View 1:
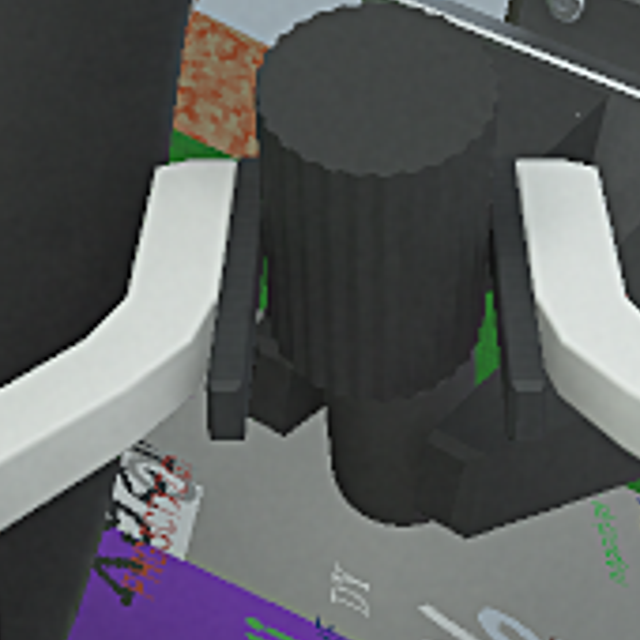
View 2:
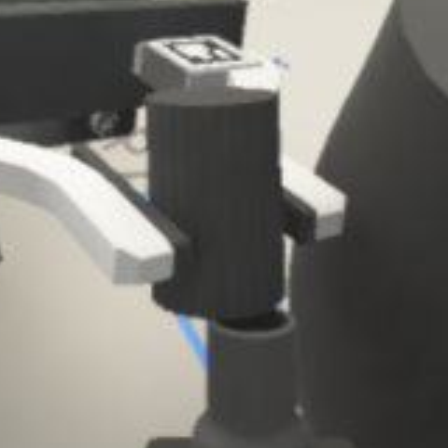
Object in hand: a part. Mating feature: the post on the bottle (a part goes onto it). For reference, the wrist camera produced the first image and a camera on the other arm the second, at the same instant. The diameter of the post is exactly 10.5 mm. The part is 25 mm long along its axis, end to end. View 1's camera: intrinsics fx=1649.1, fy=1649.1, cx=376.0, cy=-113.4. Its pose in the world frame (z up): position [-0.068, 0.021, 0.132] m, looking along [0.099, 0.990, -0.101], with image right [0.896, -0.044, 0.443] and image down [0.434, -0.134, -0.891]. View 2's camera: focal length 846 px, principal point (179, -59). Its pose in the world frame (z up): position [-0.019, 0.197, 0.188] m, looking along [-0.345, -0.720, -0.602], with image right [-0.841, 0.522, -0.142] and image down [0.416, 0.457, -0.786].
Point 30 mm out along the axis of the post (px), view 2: (249, 59)
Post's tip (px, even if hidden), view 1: (389, 232)
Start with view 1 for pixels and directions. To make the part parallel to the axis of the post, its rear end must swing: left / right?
Left
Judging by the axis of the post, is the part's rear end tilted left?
No
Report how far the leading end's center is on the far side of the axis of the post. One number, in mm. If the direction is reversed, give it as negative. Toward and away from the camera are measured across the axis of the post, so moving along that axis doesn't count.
-7.9
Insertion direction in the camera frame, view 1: [0.05, 0.78, 0.63]
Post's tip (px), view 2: (251, 318)
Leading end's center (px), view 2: (218, 292)
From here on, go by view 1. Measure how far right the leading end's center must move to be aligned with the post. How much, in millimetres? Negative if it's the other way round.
+1.5
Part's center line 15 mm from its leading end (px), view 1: (376, 178)
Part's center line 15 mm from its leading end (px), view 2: (214, 171)
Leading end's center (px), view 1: (376, 309)
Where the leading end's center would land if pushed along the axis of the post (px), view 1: (376, 313)
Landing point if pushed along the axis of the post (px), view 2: (218, 297)
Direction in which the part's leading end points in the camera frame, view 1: [0.00, 0.79, 0.62]
